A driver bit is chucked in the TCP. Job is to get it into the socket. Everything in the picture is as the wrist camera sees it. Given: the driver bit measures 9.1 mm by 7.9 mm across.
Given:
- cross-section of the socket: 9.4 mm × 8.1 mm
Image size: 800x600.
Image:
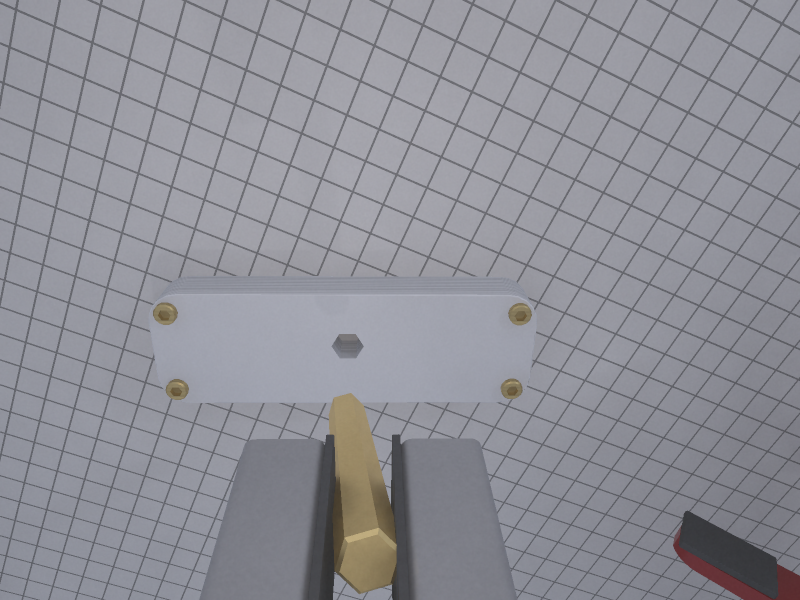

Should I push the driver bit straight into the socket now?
No. Tilt the driver bit's rear end 3° to the left and 21° further from the camera, pivoting on its leading end. Roll it 13° clockwise, as seen from its rear end. Shift the driver bit 0.9 mm to the left and 3.5 mm nearer to the camera. Then slide it straight in.
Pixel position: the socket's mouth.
[347, 346]
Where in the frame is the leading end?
[346, 409]
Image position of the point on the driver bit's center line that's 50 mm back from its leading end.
[357, 483]
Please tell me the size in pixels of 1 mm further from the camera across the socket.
3.0
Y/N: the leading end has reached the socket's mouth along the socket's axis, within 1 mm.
no
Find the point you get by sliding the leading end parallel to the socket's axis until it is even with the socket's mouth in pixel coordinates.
[350, 357]
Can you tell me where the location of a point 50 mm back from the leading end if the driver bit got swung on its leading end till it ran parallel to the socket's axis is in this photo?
[334, 572]
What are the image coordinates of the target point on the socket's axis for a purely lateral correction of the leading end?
[343, 397]
